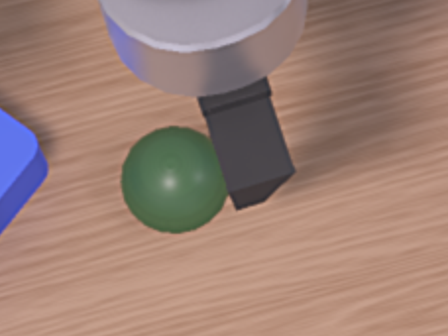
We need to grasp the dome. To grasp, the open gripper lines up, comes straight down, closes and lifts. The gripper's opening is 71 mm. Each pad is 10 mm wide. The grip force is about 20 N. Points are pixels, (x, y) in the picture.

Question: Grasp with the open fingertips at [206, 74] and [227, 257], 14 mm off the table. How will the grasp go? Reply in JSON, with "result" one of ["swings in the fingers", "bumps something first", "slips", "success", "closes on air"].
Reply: {"result": "slips"}
